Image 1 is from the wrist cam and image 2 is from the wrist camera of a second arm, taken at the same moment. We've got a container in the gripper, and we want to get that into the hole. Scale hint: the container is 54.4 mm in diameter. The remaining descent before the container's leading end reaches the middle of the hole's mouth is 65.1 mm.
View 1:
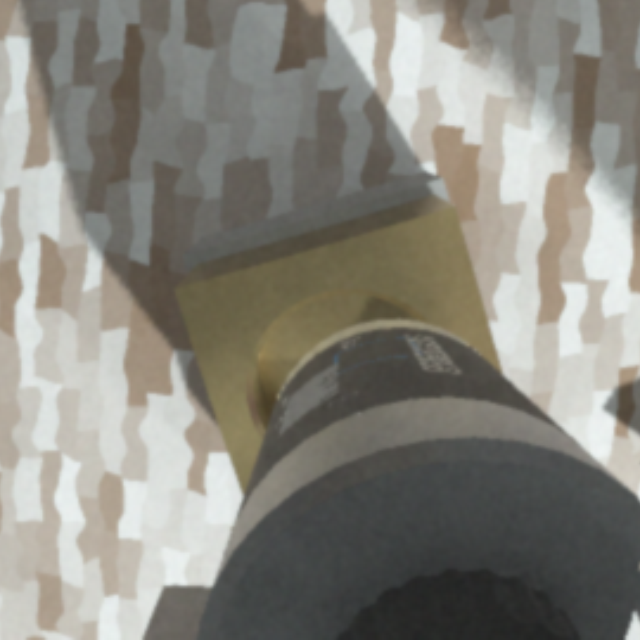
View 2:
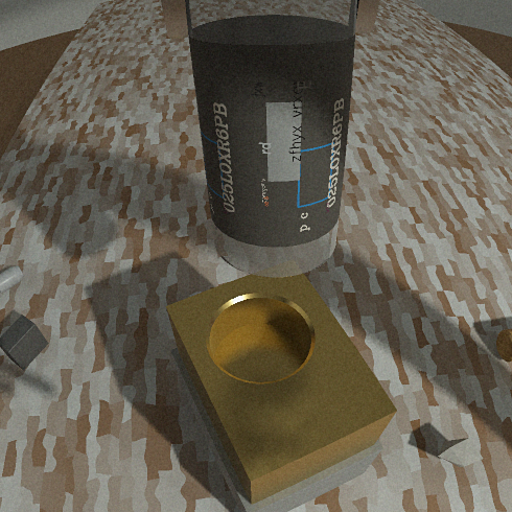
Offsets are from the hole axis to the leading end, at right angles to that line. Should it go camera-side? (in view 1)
No.
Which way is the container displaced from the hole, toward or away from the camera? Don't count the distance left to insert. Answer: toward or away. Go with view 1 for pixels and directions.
toward
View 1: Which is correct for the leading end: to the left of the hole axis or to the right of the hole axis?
right
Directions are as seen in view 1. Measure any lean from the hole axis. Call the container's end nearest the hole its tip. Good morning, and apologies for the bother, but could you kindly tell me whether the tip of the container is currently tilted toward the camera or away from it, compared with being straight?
Away
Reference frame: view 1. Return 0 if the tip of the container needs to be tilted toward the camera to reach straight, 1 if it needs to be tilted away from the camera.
0
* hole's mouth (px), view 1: (350, 389)
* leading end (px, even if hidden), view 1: (391, 436)
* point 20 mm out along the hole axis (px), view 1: (352, 409)
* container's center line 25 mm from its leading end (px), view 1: (398, 463)
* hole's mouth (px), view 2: (260, 335)
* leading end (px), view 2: (275, 239)
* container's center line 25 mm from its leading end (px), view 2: (274, 193)
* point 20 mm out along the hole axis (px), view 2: (260, 313)
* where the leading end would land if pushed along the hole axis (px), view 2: (271, 322)
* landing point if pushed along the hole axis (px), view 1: (376, 365)
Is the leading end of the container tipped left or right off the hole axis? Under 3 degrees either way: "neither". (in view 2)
neither
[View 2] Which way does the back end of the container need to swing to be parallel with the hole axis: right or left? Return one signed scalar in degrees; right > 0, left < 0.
2
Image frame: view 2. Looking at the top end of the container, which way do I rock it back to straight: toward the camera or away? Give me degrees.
Toward the camera, 5°
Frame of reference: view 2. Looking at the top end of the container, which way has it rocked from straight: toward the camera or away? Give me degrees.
Away from the camera, 5°
